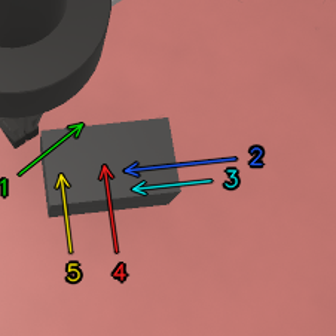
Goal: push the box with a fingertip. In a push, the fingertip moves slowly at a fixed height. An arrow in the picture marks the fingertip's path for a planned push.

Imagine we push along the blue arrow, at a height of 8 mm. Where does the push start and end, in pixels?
From [235, 158] to [125, 170]

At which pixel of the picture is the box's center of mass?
[106, 168]

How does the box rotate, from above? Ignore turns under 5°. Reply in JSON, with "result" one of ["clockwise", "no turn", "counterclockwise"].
{"result": "no turn"}
